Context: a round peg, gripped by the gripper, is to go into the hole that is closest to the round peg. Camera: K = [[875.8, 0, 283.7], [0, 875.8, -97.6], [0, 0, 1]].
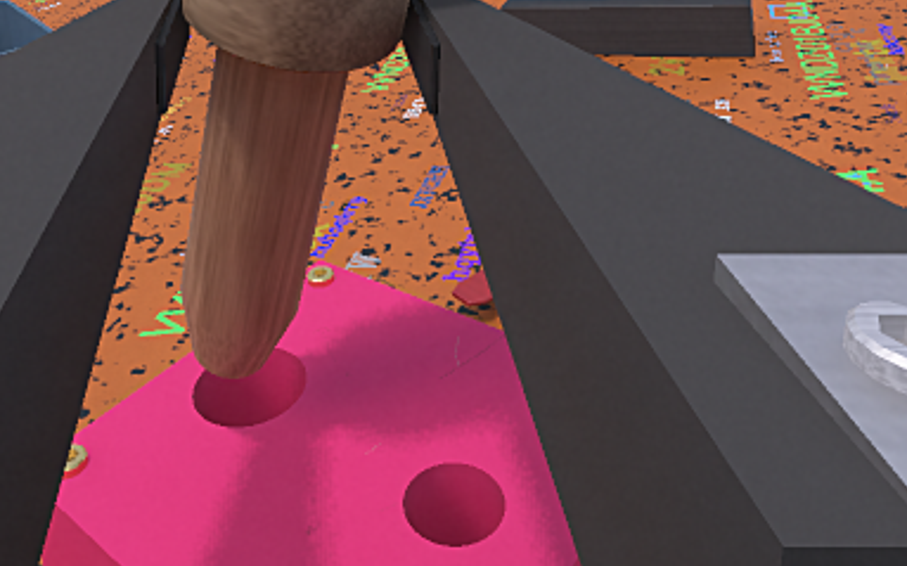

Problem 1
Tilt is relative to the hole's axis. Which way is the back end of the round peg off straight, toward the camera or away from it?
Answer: Toward the camera, by 15°.
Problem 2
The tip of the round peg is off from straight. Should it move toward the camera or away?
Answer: toward
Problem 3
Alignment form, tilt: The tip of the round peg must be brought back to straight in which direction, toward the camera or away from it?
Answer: The tip must be brought back 15° toward the camera.
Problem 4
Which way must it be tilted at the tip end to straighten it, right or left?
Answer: right
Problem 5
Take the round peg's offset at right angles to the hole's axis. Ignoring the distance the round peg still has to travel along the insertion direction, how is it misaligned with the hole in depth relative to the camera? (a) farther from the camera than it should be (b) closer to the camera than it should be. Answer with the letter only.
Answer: b
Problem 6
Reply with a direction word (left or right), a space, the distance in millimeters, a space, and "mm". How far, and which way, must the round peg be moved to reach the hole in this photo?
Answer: right 2 mm
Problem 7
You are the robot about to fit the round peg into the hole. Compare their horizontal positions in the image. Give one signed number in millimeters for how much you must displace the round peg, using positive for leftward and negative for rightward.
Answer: -2 mm
